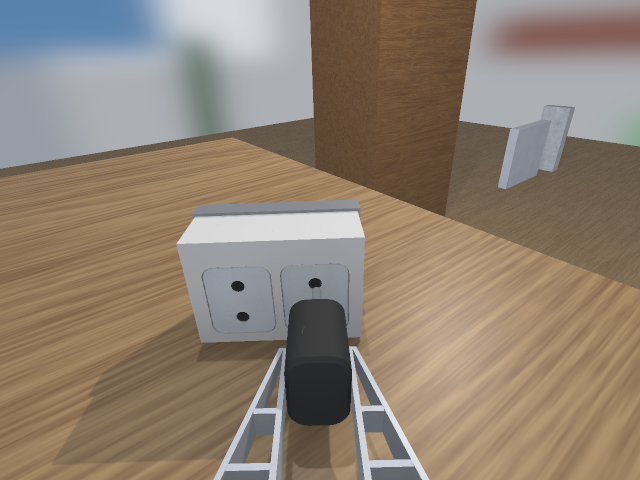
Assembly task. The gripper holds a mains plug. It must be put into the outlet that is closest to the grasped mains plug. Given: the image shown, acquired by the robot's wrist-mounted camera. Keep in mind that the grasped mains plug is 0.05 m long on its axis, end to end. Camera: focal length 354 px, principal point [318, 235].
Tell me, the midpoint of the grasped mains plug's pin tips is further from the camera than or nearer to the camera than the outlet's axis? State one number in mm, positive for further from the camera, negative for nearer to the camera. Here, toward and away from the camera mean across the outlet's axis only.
0.0
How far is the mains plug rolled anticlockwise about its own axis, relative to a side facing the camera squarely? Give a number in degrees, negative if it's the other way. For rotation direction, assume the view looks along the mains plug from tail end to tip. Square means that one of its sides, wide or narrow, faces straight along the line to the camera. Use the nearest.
0
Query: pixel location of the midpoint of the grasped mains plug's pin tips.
[316, 306]
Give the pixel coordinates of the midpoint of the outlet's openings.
[315, 299]
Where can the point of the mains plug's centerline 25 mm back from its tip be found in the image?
[317, 344]
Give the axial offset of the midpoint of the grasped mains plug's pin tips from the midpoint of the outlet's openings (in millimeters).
5.2
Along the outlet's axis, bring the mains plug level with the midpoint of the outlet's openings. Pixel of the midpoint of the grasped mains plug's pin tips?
[316, 299]
